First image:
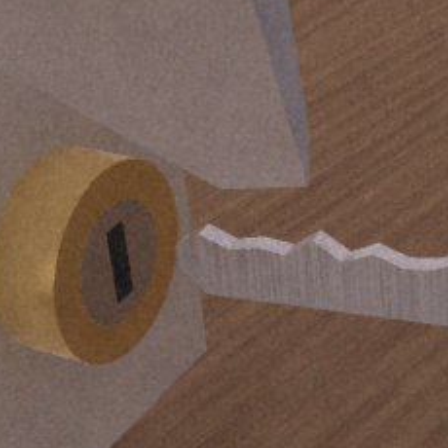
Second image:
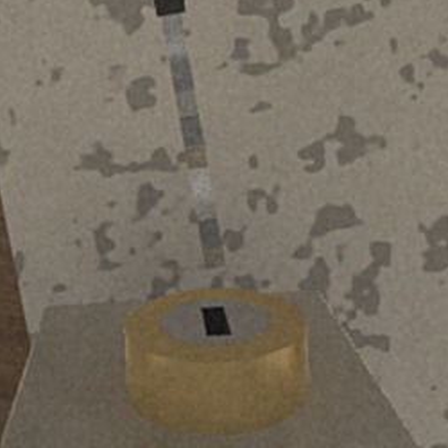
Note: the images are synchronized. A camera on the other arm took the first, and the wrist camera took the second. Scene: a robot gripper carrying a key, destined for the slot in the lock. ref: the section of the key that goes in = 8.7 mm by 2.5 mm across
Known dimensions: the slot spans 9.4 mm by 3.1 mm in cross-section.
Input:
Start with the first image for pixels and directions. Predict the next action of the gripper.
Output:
Tilt the key's rear end 5° down in the image and 6° closer to the camera, pivoting on its tip. Move the key 3 mm down in the image and 2 mm farther from the camera. Then guide it straight in.
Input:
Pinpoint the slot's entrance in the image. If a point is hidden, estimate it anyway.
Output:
(119, 262)
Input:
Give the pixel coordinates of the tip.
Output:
(181, 251)
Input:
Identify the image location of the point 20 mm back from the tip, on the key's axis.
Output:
(354, 273)
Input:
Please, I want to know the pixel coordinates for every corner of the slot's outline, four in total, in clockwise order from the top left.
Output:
(105, 233), (122, 219), (133, 289), (117, 303)
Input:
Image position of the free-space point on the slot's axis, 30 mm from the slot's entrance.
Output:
(358, 318)
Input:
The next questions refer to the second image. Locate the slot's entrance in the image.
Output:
(215, 321)
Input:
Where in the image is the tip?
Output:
(215, 264)
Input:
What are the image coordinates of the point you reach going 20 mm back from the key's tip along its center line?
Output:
(187, 108)
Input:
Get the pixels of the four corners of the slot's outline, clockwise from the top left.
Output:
(200, 308), (223, 306), (231, 335), (206, 336)
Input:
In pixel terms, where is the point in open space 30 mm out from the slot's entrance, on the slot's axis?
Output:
(207, 91)
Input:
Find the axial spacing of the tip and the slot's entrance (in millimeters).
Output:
9
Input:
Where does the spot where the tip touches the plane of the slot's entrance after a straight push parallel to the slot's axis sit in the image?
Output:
(217, 331)
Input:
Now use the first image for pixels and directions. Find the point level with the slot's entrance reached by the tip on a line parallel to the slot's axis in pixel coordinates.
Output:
(116, 236)
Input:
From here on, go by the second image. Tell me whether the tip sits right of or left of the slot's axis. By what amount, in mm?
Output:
0 mm
